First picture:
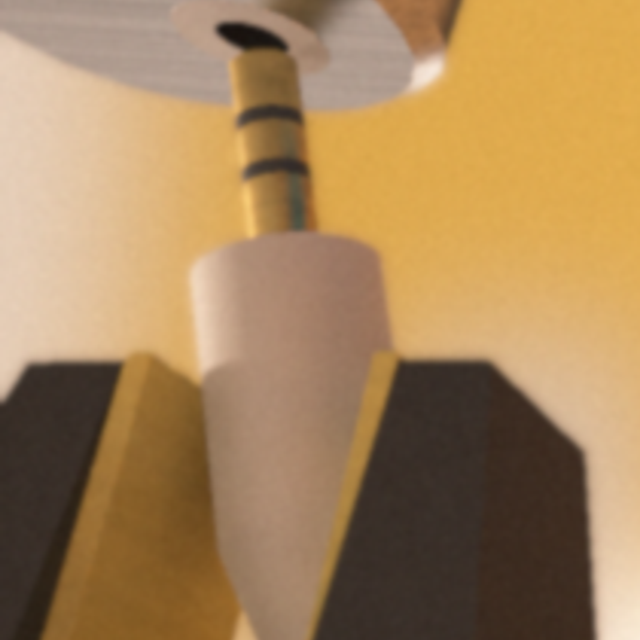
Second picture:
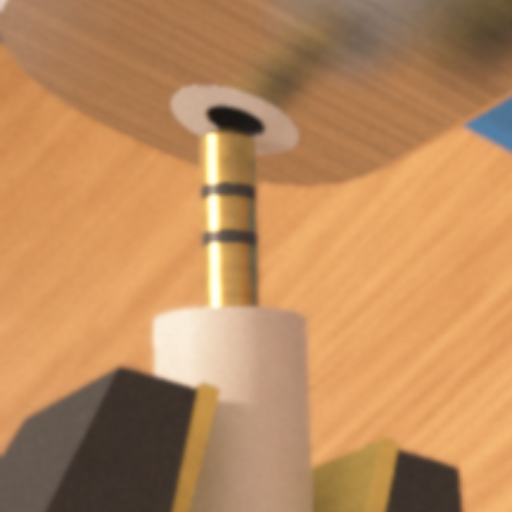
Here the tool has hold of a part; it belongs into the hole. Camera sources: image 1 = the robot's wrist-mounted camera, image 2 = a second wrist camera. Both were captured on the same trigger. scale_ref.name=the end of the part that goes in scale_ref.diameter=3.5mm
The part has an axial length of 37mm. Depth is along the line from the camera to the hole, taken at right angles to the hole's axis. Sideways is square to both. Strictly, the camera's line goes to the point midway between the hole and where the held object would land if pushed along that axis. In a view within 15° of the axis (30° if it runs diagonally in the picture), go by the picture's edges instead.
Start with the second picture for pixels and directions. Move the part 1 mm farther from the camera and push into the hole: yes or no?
No. That move goes the wrong way. Tilt the part's tail end 17° left and 11° closer to the camera, pivoting on its tip. Move the part 1 mm closer to the camera. Then guide it straight in.
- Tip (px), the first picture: [262, 57]
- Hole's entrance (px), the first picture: [252, 38]
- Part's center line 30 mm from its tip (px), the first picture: [320, 533]
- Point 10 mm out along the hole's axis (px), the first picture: [198, 187]
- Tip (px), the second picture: [227, 134]
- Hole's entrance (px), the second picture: [235, 120]
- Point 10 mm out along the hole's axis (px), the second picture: [193, 236]
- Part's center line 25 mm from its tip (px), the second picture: [236, 471]
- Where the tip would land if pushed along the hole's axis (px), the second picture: [230, 127]
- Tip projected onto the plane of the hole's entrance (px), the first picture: [265, 49]

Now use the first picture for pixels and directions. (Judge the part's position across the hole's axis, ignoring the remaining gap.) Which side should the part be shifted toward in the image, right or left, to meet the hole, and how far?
Left, 1 mm

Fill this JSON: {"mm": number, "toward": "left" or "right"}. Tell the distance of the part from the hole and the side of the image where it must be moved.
{"mm": 1, "toward": "left"}
